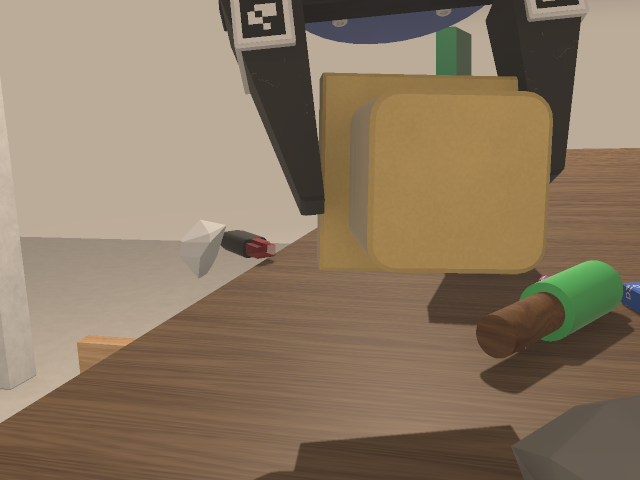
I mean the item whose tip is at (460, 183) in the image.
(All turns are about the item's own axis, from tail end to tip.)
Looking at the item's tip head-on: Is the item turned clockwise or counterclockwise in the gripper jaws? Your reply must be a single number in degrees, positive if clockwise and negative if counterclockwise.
+7
